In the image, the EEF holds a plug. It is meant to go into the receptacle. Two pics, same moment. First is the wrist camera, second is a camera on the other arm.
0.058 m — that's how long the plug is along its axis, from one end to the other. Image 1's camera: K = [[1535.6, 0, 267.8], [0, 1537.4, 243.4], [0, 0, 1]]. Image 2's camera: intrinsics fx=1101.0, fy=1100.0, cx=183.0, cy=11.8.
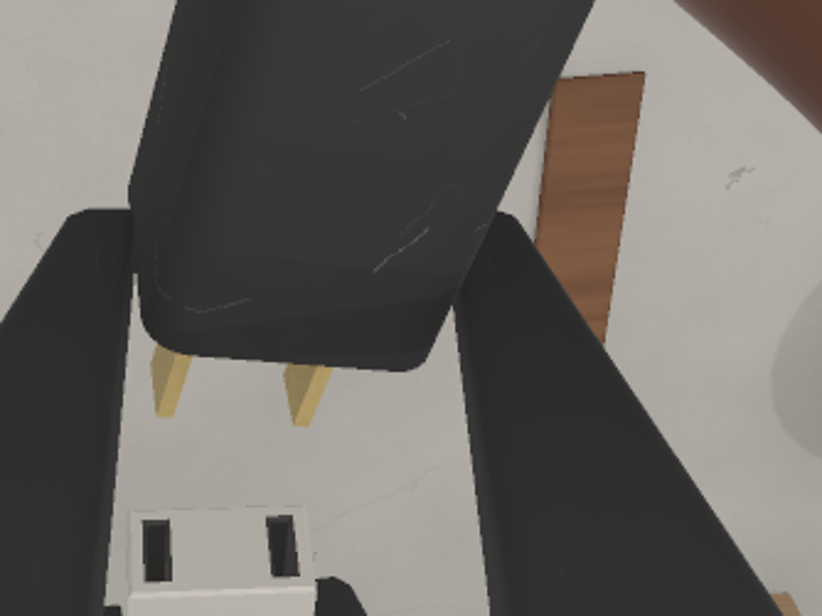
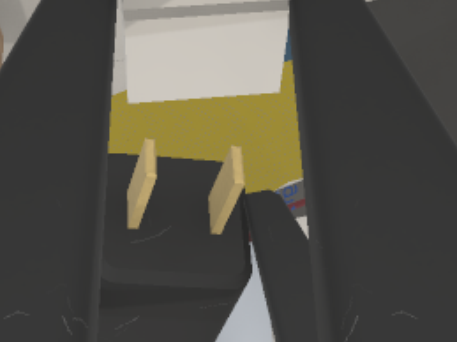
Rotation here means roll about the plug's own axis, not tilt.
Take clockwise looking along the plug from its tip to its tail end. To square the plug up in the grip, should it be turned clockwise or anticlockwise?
Anticlockwise
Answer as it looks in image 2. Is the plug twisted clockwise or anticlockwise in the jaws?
Clockwise
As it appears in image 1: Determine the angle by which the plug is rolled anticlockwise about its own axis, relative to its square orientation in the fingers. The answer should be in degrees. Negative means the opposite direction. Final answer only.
8
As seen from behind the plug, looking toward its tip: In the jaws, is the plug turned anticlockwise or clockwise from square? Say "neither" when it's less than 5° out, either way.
Anticlockwise
